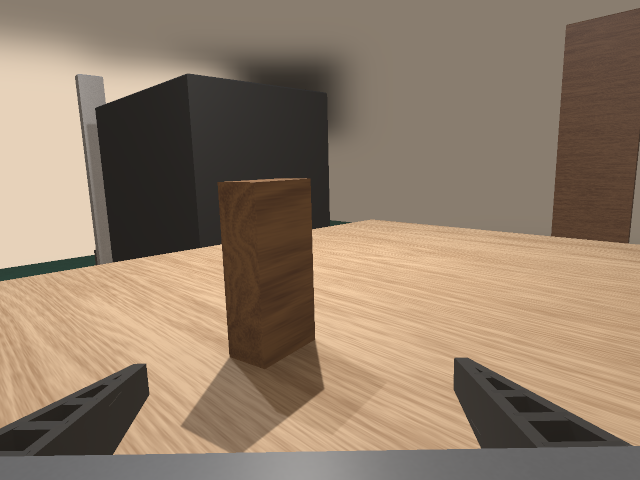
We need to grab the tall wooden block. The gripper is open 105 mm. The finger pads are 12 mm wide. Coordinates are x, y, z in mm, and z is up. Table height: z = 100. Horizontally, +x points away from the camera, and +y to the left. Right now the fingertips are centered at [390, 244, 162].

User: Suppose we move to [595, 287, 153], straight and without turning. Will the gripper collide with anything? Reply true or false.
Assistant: true

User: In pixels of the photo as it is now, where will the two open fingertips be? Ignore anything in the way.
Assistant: [197, 266] and [324, 263]

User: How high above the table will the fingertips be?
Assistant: 53 mm
